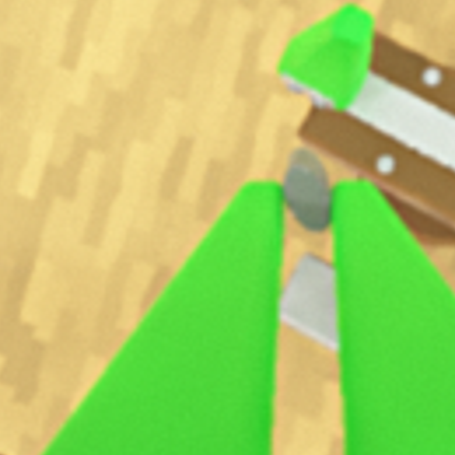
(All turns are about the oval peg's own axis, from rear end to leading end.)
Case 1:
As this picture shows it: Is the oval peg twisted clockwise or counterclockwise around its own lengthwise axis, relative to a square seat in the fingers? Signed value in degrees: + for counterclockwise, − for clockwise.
+24

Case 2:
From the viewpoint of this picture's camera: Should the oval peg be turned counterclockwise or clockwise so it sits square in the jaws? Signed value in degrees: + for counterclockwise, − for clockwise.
-24
